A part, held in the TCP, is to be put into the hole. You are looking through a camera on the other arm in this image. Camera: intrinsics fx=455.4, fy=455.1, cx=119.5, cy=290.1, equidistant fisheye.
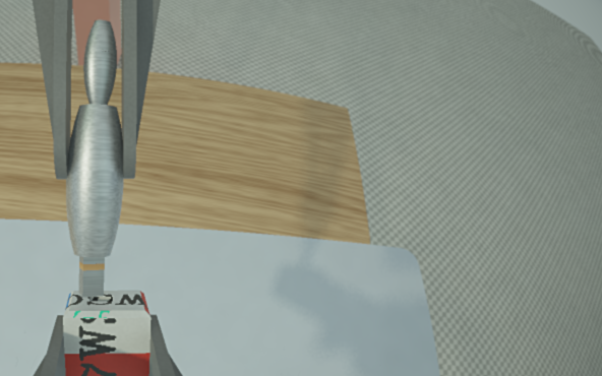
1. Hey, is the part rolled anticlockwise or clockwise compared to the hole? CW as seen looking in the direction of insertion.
Anticlockwise

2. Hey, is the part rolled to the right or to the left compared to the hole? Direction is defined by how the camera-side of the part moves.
Right

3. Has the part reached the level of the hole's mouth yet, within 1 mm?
No
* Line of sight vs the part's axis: 74 degrees

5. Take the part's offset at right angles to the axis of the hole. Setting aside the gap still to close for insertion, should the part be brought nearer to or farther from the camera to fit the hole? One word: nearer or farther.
farther

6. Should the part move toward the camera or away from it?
away

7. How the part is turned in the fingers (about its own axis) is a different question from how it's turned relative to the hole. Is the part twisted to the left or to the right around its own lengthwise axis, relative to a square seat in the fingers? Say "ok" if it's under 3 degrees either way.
Right
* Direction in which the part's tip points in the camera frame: [-0.05, 0.96, 0.26]
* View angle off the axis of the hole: 72 degrees
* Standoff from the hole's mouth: 4 mm
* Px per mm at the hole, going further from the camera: 1.1
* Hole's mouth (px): [101, 298]
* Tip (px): [90, 294]
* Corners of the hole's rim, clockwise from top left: [90, 296], [112, 295], [112, 300], [89, 301]
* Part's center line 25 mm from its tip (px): [94, 196]

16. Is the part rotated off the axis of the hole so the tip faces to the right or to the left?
Left

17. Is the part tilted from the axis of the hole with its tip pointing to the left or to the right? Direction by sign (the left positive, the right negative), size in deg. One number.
+3
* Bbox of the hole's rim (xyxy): [89, 295, 112, 301]

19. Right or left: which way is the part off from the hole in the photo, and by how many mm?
Left, 3 mm
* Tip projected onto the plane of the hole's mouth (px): [91, 308]
